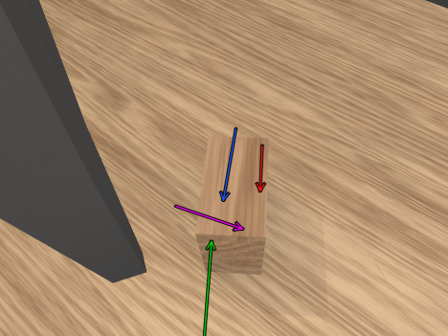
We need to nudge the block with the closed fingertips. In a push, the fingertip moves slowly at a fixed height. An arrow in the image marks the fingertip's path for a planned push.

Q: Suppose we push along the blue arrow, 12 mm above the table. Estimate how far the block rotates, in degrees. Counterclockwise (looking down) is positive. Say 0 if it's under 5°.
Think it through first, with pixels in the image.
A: The push goes from [235, 128] to [223, 200].
In the image, it goes mostly down.
The center of mass is at [235, 207]. Projected to the push's height, it's at [236, 218].
The push's line passes left of the center of mass.
Pushing down, left of the center of mass, turns it counterclockwise.
Answer: 23
